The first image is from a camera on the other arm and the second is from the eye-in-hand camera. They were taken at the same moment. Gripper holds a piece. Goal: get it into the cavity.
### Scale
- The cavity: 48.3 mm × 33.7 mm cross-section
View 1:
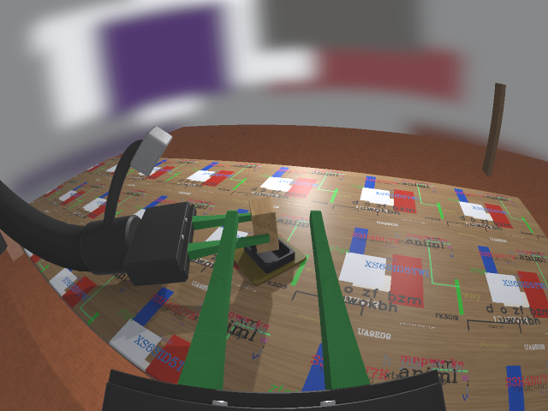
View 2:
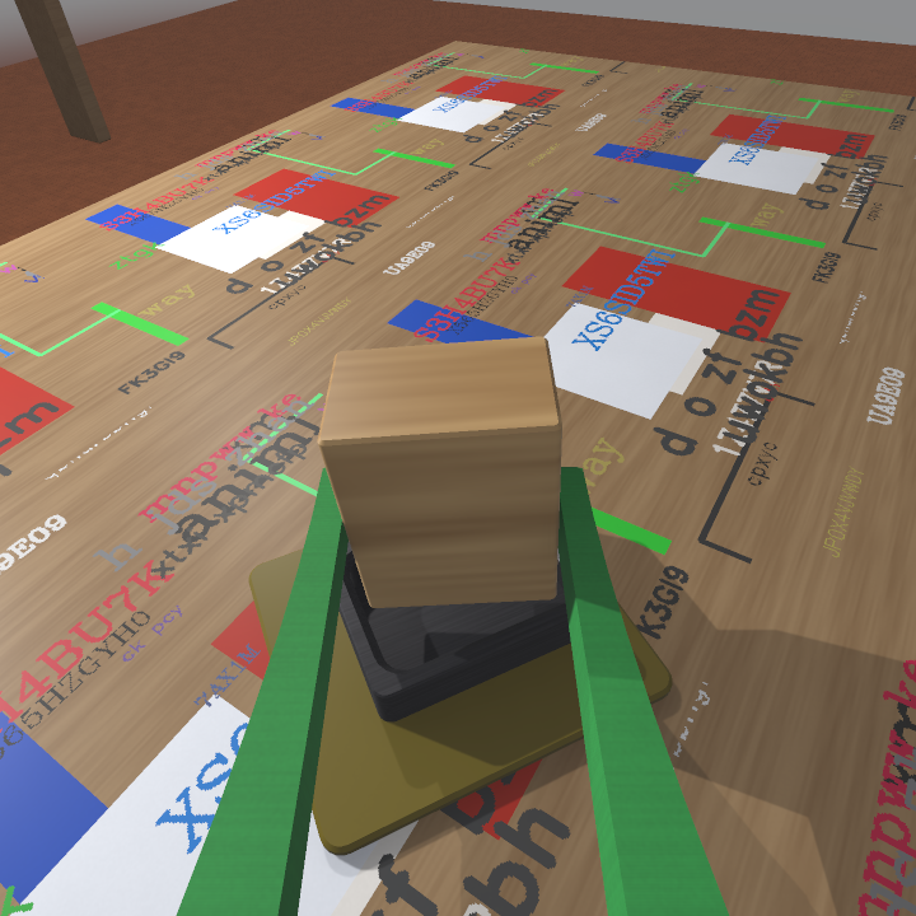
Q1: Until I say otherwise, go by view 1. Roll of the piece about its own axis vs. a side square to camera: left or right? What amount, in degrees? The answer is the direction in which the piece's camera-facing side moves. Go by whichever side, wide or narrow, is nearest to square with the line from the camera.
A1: 3 degrees right
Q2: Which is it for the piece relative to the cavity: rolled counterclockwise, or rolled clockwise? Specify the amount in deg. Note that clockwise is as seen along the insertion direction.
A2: 24 degrees clockwise
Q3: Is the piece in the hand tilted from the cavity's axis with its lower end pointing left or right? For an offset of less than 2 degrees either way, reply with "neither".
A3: neither
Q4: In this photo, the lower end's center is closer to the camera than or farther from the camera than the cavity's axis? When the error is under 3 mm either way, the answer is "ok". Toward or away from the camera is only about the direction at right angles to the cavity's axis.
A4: ok
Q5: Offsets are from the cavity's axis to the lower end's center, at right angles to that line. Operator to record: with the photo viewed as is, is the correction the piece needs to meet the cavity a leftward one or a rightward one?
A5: Rightward
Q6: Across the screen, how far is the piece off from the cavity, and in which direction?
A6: 2 mm to the left
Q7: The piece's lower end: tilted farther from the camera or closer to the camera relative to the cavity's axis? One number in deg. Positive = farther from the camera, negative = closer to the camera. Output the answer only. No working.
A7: -3
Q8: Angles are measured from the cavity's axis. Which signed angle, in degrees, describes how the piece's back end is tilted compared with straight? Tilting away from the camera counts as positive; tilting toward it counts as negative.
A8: +3°
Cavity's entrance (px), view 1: (267, 247)
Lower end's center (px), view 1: (266, 242)
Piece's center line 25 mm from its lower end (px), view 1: (263, 224)
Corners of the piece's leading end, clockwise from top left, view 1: (254, 235), (273, 231), (278, 249), (257, 253)
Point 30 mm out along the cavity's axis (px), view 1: (265, 227)
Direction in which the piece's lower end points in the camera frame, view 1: [0.09, 0.89, 0.46]
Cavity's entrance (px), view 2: (460, 574)
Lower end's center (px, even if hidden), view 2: (461, 556)
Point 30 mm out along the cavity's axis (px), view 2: (455, 489)
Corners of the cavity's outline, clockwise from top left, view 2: (343, 558), (515, 494), (583, 590), (390, 672)
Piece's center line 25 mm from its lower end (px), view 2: (452, 483)
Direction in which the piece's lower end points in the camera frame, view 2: [0.09, 0.71, 0.70]
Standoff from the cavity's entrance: 9 mm
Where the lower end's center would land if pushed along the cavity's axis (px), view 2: (462, 579)
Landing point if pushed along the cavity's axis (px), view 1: (266, 247)
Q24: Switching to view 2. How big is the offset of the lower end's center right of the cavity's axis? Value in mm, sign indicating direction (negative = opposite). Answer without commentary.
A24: 1
